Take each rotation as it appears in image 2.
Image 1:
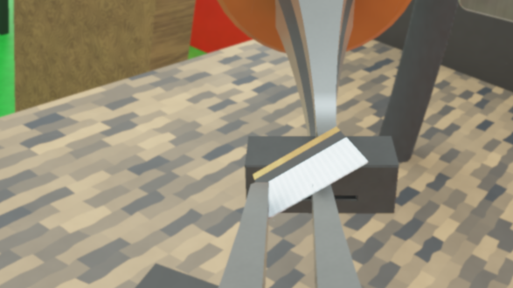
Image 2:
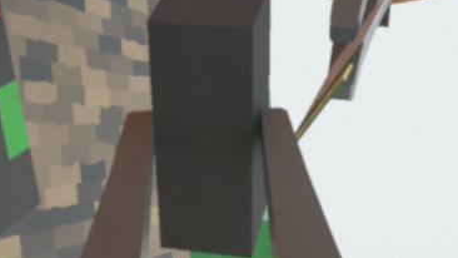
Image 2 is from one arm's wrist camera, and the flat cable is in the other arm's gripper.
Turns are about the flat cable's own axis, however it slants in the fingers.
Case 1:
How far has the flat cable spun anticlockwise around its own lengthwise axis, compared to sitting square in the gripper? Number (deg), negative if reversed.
-29
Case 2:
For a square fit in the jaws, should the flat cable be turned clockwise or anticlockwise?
anticlockwise
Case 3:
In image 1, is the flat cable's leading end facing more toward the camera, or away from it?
away
